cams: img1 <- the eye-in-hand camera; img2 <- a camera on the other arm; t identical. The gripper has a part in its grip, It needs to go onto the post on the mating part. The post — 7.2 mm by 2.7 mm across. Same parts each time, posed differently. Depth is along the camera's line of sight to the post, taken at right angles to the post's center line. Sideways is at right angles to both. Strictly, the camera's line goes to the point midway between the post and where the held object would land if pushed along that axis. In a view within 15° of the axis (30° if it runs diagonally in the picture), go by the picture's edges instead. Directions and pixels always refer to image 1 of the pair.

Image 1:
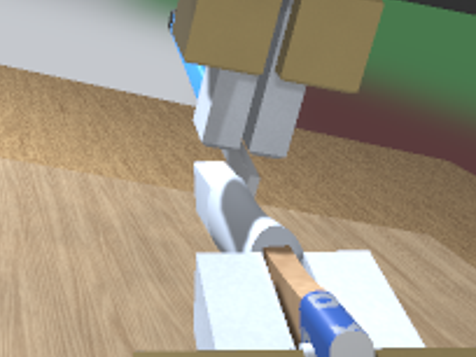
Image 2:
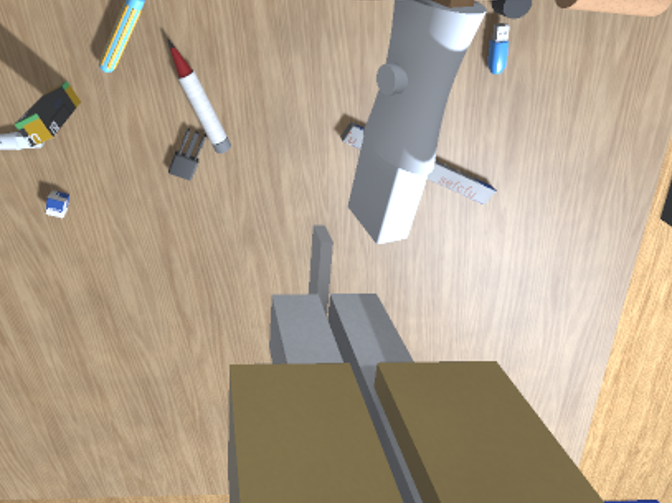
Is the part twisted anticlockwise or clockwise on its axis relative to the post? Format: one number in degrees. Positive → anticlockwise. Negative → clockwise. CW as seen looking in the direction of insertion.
14
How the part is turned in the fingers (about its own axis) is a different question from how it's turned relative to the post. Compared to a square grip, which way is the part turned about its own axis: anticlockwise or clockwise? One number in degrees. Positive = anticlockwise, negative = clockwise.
2
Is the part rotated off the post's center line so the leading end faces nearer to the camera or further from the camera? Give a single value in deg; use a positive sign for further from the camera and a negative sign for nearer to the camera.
12
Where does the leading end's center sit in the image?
(210, 185)
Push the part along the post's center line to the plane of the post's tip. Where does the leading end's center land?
(207, 179)
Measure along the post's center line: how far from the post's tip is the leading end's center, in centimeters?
0.3 cm

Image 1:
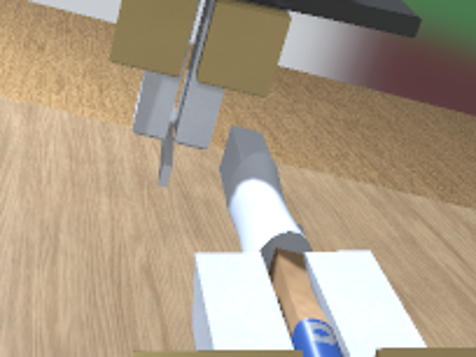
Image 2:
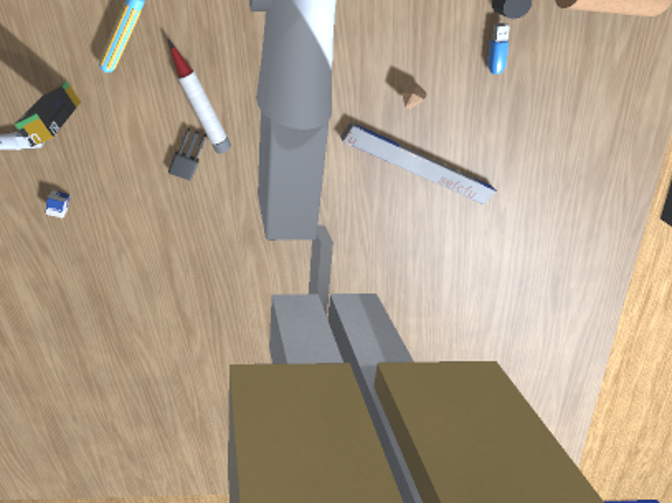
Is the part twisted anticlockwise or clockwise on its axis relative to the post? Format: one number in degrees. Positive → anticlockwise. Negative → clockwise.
-1
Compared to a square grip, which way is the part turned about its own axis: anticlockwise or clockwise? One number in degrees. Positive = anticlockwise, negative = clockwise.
-14
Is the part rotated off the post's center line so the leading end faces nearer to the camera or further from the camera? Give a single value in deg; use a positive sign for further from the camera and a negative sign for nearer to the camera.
8
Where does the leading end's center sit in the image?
(240, 151)
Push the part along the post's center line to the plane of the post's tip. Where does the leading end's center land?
(235, 114)
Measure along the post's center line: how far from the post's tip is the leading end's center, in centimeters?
1.8 cm

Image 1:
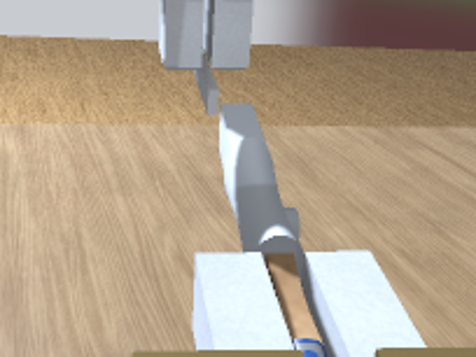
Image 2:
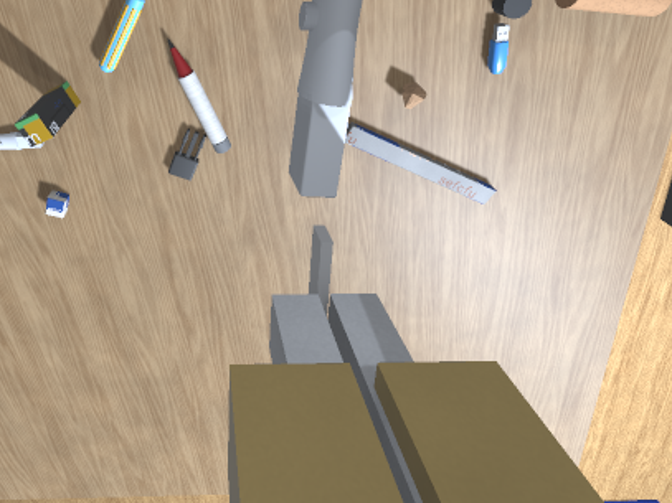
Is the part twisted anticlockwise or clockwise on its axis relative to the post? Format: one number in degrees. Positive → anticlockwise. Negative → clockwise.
1
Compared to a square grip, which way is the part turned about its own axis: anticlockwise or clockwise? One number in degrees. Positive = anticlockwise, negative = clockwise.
0
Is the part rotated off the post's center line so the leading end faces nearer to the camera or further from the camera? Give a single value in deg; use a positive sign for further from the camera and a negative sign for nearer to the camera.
1
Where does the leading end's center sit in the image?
(235, 126)
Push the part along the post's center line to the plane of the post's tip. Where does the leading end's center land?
(226, 103)
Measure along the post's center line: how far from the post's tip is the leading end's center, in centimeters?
1.2 cm

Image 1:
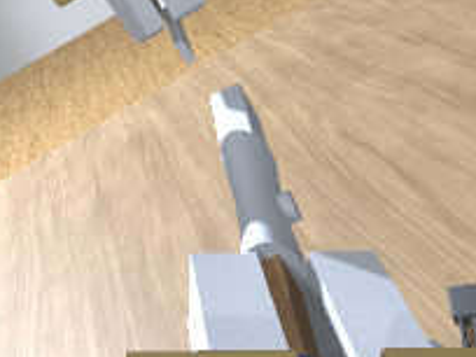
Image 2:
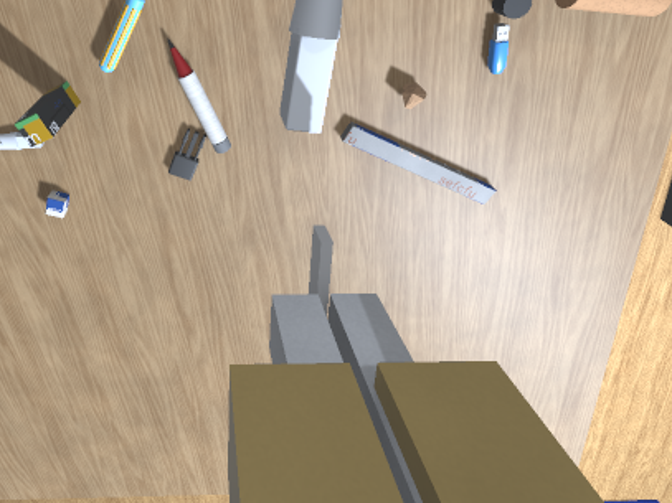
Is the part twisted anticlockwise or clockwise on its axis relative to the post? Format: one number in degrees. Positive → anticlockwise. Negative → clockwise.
-3
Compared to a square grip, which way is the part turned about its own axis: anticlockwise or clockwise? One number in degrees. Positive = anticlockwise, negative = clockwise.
29
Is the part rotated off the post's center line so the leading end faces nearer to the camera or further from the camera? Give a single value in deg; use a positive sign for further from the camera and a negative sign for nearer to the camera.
0
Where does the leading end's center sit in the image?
(235, 107)
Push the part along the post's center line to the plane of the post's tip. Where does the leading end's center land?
(214, 61)
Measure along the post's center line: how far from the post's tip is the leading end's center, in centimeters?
2.4 cm

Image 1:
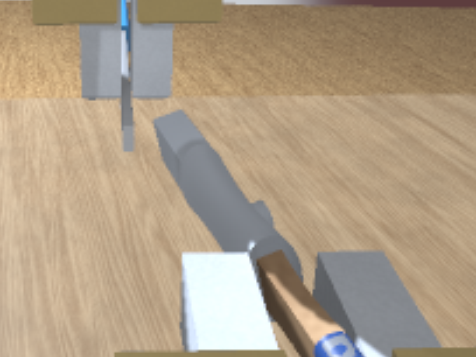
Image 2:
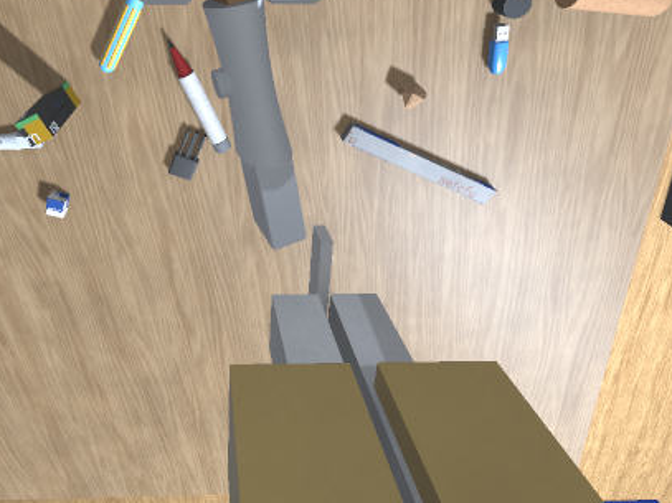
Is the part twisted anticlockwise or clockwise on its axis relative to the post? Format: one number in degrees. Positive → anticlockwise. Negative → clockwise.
13
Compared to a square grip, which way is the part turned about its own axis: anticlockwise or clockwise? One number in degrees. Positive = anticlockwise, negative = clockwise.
13
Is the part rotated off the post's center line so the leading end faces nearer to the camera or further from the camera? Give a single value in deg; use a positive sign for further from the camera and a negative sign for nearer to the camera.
4
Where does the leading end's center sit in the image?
(172, 135)
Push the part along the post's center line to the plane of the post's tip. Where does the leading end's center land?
(171, 128)
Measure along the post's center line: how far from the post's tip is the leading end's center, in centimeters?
0.3 cm
